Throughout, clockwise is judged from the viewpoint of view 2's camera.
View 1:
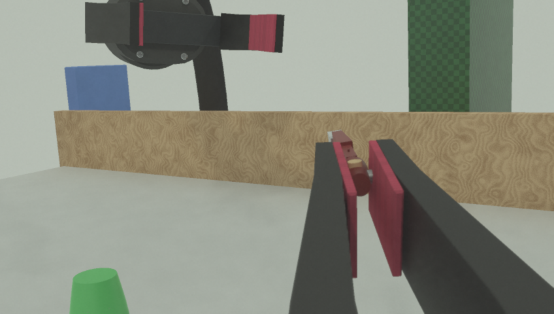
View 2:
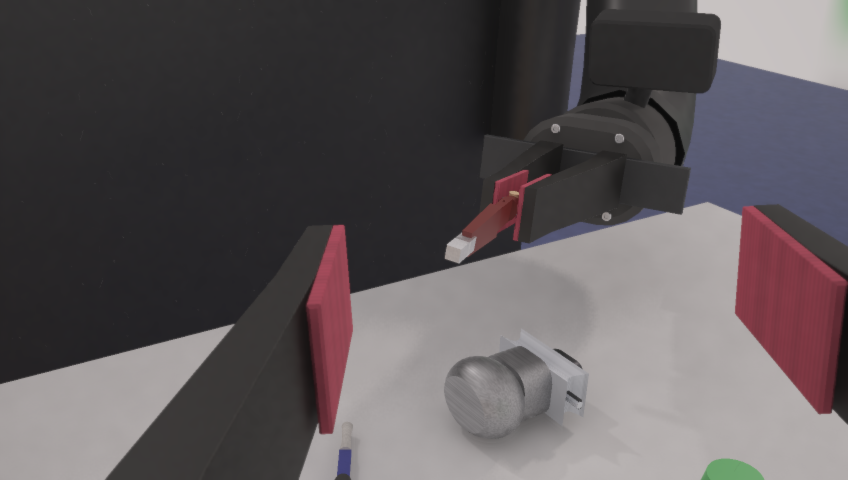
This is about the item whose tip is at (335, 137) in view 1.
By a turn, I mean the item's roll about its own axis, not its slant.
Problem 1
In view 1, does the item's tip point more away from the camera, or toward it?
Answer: away

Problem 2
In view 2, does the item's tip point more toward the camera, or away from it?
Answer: toward
